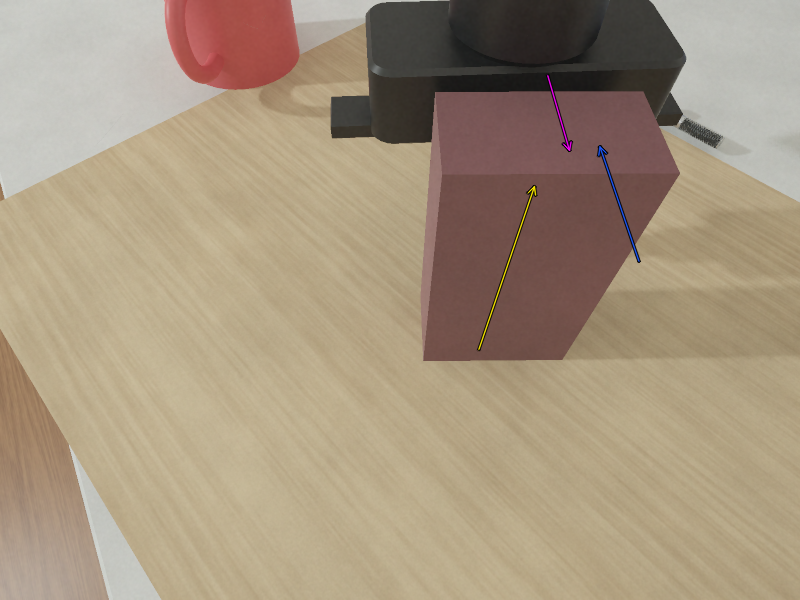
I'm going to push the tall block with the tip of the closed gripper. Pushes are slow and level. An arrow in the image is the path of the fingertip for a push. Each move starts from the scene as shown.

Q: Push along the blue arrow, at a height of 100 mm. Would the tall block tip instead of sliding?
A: Yes.

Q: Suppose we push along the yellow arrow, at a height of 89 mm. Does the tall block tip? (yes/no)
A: yes
